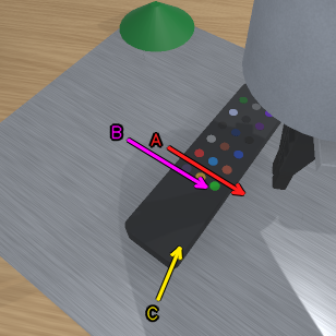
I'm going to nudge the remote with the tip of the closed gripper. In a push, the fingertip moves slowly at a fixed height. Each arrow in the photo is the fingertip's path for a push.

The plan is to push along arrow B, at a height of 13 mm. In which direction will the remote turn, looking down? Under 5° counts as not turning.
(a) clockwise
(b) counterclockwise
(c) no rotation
b
